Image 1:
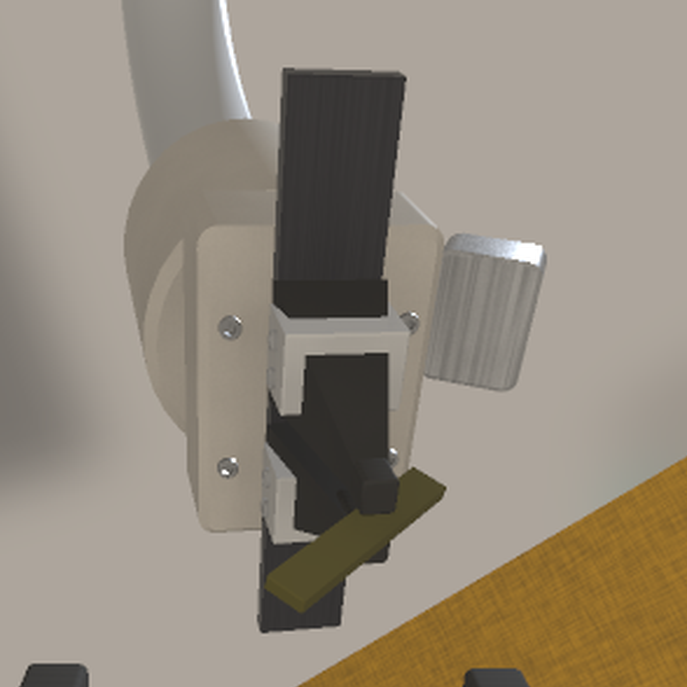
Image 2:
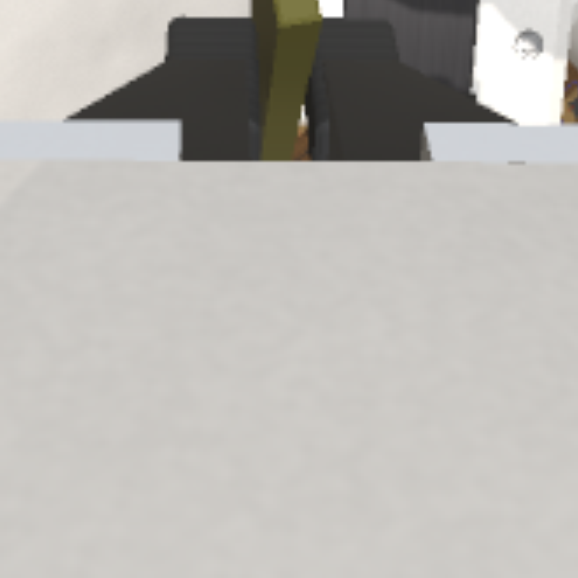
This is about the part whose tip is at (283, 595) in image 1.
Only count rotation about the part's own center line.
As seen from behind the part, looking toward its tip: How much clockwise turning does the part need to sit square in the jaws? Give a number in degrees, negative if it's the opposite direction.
11
